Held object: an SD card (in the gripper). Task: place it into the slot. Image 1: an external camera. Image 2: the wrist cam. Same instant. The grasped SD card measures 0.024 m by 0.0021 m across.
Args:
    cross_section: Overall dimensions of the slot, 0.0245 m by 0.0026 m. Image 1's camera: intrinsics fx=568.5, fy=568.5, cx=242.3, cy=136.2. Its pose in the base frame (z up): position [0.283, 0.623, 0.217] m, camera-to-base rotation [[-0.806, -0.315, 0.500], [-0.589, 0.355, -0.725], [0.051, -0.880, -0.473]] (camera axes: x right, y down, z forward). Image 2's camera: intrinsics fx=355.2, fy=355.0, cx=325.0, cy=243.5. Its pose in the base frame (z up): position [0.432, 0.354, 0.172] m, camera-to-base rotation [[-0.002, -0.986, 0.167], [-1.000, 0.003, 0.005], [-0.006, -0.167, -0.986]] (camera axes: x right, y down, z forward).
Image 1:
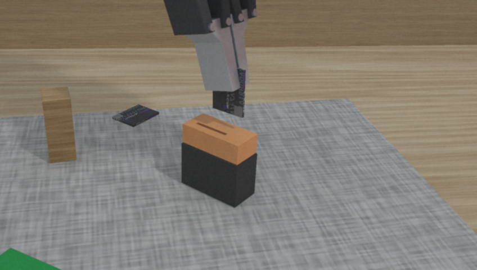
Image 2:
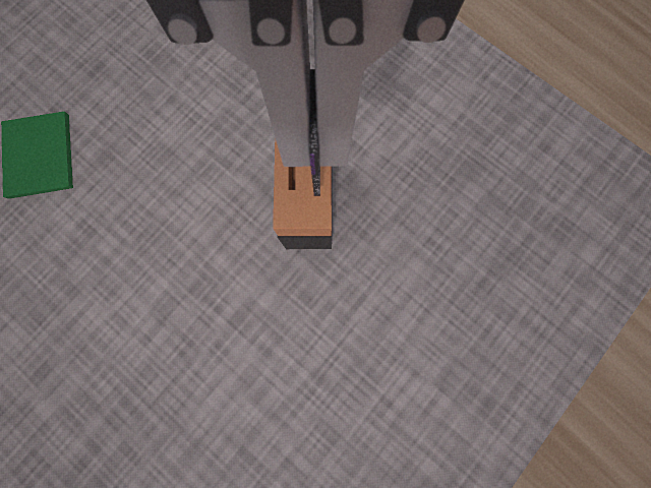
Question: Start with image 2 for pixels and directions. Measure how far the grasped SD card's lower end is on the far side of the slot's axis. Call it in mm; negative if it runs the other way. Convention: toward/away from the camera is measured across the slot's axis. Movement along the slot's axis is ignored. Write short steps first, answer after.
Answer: Image 2: leading end at [317, 163], slot at [292, 158]
Image 1: leading end at [228, 112], slot at [211, 128]
Let g be the gap along the axis, d the offset away from image 2's camera, and s the offset to the right in image 2
s ≈ 8.6 mm
In image 2 it looks -3.3 mm out along the axis: 0.4 g + 0.91 d - 0.07 s = -3.3
In image 1 it looks 10.6 mm out along the axis: 0.89 g + 0.22 d + 0.4 s = 10.6
Solving: g = 9.8 mm, d = -7.3 mm
Answer: -7.3
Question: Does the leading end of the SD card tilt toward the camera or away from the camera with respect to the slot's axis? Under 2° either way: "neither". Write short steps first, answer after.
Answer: If it were straight, the SD card would be seen about 23° from end-on
It's seen about 24° from end-on
Its tail end leans 24 - 23 = 1° away from the camera, so its leading end points toward the camera
Answer: neither
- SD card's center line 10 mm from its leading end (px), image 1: [228, 98]
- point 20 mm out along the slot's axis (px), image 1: [212, 100]
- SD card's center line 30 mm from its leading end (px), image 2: [313, 114]
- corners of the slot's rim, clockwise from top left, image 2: [289, 128], [296, 128], [295, 190], [288, 190]
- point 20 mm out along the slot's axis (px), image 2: [285, 133]
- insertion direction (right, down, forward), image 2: [0.01, 0.17, 0.99]
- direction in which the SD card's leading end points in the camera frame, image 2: [0.01, 0.19, 0.98]
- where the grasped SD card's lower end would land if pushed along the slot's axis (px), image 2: [317, 173]
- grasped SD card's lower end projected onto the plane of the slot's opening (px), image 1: [227, 126]
